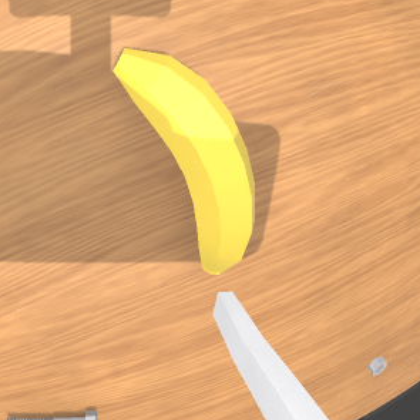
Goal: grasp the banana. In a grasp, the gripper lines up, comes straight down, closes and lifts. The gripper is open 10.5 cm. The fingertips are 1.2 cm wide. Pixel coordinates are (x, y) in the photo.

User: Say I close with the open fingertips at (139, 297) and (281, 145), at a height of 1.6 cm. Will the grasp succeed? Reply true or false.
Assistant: false
